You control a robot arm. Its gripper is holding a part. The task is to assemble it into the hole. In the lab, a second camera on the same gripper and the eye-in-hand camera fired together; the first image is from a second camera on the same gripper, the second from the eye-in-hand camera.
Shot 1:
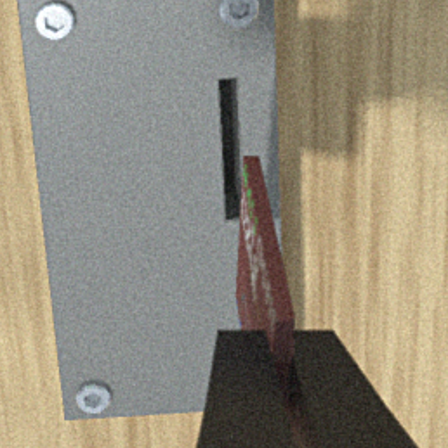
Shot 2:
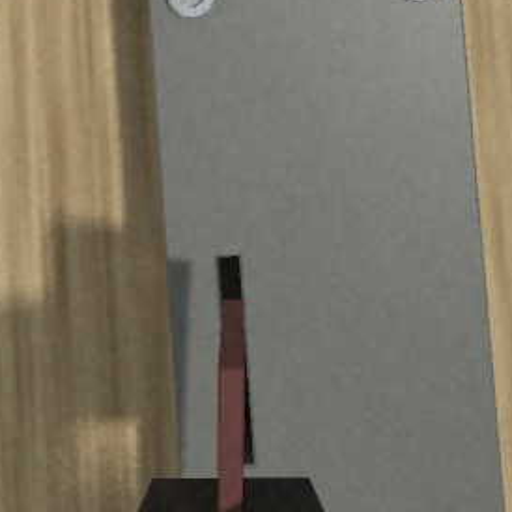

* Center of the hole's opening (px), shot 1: (231, 151)
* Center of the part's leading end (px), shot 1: (246, 227)
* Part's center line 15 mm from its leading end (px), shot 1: (259, 299)
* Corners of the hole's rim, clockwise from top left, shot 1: (218, 80), (236, 78), (242, 219), (225, 220)
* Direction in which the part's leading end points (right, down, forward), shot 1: [-0.01, -0.44, 0.90]
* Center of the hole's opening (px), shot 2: (235, 361)
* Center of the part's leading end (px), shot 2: (233, 420)
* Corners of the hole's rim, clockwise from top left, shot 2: (216, 258), (239, 256), (254, 465), (231, 467)
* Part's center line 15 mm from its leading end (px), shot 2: (232, 462)
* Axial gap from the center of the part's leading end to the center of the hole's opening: 21.4 mm
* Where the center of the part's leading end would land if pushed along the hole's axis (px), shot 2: (233, 348)
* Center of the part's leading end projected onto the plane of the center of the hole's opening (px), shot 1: (231, 160)
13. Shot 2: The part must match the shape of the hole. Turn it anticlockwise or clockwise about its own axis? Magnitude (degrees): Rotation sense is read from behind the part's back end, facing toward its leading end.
4° anticlockwise
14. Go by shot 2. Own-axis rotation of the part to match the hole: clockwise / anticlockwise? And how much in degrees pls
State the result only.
4° anticlockwise
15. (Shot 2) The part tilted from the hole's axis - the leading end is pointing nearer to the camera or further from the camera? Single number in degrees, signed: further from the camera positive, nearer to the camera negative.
+7
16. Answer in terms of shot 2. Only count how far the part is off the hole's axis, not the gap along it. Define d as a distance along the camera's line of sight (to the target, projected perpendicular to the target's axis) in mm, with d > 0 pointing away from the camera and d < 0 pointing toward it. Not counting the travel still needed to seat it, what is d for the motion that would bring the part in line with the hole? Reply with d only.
1.5
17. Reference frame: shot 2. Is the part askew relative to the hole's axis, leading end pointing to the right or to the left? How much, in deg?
0°
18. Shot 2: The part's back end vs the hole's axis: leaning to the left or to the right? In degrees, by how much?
0°
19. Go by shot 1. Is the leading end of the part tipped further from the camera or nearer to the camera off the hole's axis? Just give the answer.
Nearer
